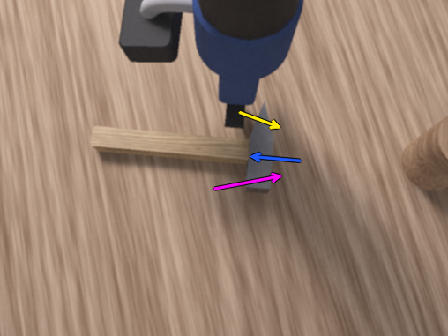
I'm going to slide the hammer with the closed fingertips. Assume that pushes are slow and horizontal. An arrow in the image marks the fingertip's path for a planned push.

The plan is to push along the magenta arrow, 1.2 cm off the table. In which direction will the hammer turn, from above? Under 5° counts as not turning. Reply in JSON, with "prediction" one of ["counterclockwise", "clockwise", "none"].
{"prediction": "counterclockwise"}
